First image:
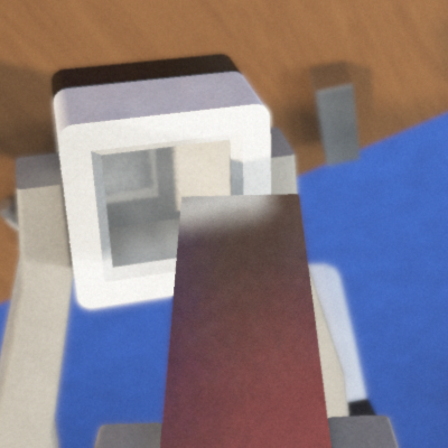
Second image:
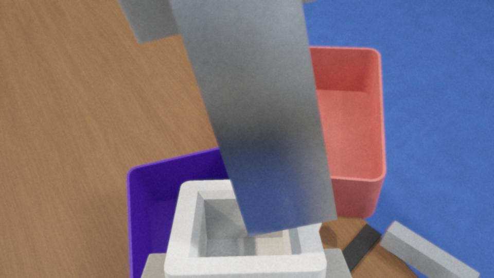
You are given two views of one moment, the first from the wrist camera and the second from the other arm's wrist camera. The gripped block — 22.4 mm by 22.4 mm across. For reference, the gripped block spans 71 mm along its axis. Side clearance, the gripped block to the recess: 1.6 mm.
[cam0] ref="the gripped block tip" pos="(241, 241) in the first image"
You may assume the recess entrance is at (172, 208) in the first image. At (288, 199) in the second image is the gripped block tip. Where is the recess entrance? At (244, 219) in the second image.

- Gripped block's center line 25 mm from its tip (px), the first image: (243, 326)
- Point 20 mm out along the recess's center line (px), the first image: (190, 259)
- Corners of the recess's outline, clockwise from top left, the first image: (102, 159), (232, 143), (236, 254), (113, 272)
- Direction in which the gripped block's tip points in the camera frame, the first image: [-0.04, -0.49, 0.87]
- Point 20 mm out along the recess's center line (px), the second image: (243, 160)
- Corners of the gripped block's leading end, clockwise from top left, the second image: (248, 182), (319, 168), (335, 220), (251, 236)
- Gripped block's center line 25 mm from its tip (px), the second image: (269, 123)
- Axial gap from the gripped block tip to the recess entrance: 9.7 mm
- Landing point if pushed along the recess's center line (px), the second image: (287, 227)
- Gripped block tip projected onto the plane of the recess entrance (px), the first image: (230, 218)

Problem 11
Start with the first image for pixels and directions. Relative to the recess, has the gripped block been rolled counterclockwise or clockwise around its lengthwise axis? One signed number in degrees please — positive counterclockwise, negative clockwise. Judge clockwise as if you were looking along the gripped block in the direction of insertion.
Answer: 0

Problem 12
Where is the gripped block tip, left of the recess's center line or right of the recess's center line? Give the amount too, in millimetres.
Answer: 10.3 mm right

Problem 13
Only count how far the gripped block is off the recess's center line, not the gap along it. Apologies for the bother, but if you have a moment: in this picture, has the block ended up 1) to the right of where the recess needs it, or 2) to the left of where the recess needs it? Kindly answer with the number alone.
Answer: 1

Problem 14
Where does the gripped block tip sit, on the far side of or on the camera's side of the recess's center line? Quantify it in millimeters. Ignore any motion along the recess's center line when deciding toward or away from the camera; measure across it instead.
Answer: 7.4 mm to the far side

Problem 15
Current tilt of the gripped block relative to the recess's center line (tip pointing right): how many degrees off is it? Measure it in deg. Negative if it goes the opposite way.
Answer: 14

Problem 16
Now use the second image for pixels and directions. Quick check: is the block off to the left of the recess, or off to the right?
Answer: It's off to the right.

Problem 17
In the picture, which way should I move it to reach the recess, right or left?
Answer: left

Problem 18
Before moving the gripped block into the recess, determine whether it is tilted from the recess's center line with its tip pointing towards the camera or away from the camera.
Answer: Away

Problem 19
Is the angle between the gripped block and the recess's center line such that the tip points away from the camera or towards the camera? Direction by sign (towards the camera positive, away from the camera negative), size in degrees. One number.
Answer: -6
